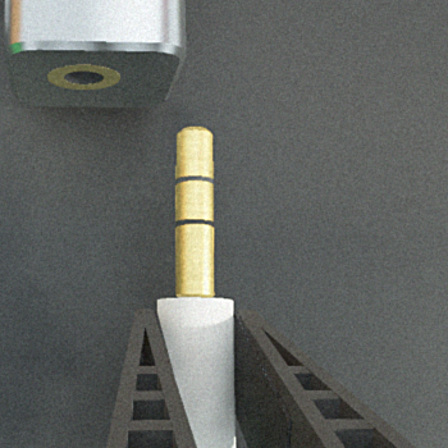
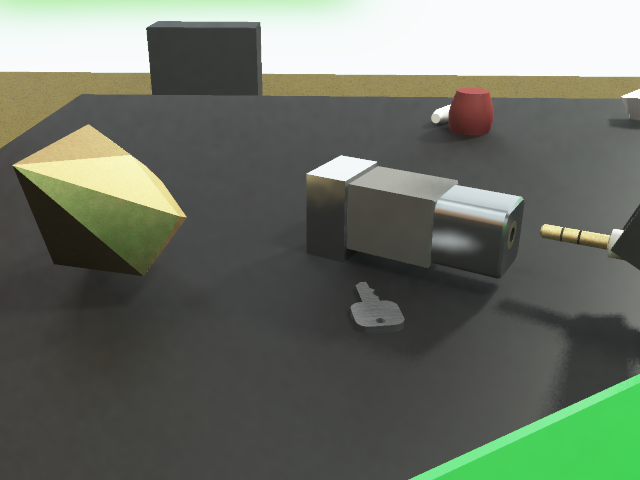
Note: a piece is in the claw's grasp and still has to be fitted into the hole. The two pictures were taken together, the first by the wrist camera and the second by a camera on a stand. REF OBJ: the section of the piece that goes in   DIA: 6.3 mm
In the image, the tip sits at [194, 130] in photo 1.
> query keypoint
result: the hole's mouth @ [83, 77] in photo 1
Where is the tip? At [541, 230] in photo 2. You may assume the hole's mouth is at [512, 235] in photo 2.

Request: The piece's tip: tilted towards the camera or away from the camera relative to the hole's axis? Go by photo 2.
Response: away
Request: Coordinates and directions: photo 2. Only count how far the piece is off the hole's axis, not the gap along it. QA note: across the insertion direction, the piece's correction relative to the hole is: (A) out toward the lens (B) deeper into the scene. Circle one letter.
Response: A
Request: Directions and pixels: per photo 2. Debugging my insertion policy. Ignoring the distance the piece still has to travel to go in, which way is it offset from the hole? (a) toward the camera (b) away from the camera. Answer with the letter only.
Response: b
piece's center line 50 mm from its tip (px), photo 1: [195, 425]
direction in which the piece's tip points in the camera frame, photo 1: [0.02, -0.97, 0.22]
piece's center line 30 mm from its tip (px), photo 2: [611, 243]
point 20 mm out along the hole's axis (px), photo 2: [558, 244]
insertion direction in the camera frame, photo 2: [-0.87, -0.21, 0.46]
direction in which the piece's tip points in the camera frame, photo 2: [-0.85, -0.19, 0.49]
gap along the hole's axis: 8.3 mm
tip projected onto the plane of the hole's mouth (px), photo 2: [523, 226]
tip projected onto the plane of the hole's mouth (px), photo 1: [193, 85]
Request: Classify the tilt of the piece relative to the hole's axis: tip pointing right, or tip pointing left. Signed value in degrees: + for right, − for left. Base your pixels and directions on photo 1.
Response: 1
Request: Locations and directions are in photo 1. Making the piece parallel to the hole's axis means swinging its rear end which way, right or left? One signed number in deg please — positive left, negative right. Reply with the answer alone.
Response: -1
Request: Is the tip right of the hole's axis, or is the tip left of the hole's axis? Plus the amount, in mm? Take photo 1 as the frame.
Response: right, 19.3 mm
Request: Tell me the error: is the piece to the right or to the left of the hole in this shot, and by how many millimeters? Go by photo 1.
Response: To the right, 19.3 millimeters
